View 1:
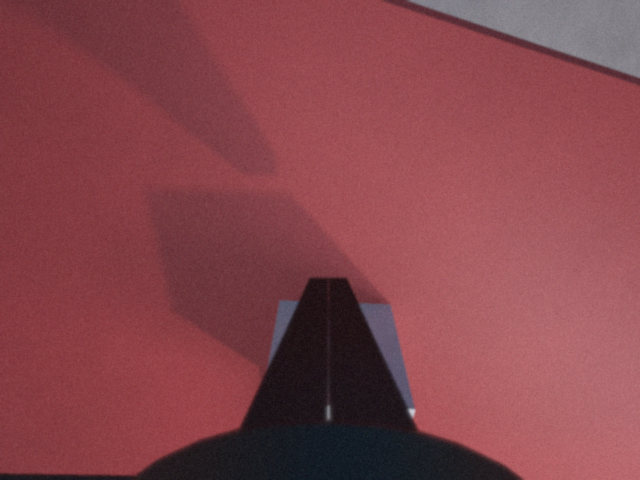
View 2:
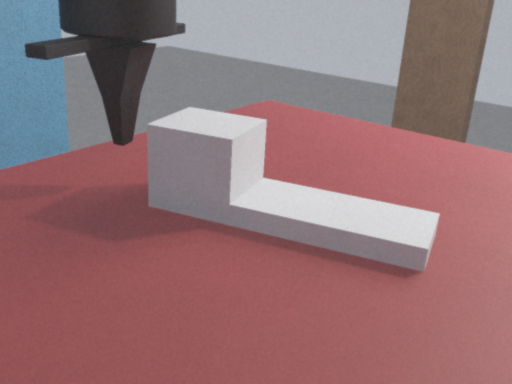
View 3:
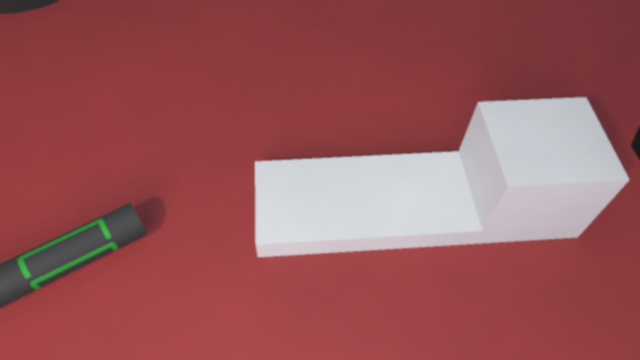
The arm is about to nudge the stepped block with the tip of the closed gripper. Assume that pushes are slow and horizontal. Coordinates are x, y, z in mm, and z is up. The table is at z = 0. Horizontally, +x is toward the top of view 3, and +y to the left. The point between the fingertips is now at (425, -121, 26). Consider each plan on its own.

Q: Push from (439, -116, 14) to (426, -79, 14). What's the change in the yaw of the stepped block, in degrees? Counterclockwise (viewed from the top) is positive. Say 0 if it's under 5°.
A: 0

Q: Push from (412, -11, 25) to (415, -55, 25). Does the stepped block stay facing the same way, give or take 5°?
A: Yes

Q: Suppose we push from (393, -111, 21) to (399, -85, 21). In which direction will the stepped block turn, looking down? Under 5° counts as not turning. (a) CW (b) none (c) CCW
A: b

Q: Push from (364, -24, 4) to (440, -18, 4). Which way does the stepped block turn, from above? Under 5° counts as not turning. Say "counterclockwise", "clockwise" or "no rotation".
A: clockwise

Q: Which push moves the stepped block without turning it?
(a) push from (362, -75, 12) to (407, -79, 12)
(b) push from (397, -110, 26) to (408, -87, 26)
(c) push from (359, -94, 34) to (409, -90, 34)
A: (b)

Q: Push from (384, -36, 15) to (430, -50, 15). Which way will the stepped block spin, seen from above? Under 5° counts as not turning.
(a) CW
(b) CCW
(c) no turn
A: c

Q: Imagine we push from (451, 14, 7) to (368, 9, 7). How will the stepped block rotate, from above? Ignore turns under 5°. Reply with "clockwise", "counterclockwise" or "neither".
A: counterclockwise

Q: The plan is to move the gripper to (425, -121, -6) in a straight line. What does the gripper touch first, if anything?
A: The table

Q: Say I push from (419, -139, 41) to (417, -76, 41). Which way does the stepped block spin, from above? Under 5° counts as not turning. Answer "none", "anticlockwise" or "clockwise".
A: none
